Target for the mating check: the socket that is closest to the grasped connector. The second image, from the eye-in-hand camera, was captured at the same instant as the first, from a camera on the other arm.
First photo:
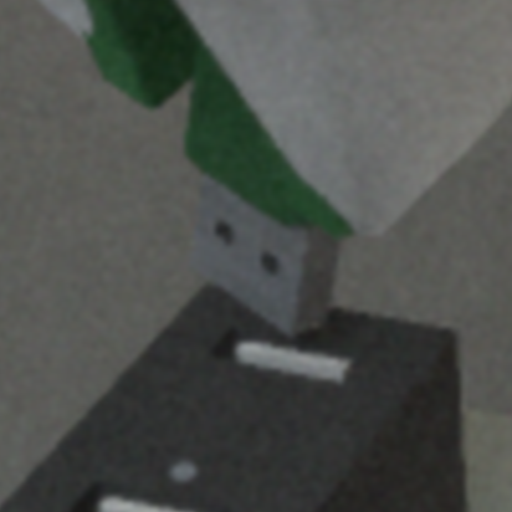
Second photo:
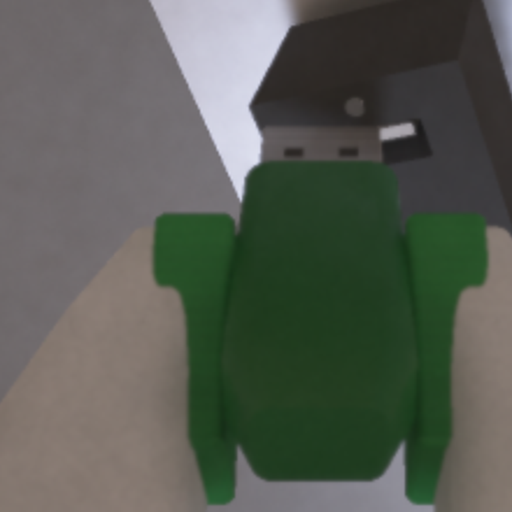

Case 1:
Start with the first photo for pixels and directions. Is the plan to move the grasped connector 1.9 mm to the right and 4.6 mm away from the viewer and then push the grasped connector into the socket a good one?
No. That move goes the wrong way. Tilt the grasped connector's tail end 11.2° to the left and 5.8° away from the viewer, pivoting on its tip. Twist it 19.5° anticlockwise, as seen from its tail end. Shift the grasped connector 1.9 mm to the right and 4.6 mm toward the viewer. Then guide it straight in.
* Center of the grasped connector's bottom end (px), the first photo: (258, 293)
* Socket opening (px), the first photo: (287, 353)
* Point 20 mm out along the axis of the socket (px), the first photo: (268, 142)
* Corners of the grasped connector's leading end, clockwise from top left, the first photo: (187, 266), (227, 248), (329, 319), (290, 339)
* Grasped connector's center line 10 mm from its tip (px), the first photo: (273, 195)
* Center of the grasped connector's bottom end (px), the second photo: (321, 145)
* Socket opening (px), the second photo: (371, 148)
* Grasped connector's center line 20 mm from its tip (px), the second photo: (320, 250)
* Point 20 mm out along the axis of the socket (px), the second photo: (334, 262)
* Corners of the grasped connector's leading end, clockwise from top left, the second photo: (262, 126), (380, 126), (379, 165), (263, 165)
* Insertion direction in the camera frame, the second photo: [0.20, -0.53, 0.82]
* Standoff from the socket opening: 3.2 mm
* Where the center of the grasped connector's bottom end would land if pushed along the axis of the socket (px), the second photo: (327, 129)
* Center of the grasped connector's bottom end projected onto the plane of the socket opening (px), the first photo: (261, 325)

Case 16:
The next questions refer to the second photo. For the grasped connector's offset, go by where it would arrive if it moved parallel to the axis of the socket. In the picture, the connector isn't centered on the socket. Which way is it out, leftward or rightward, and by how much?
Leftward, 5.0 mm
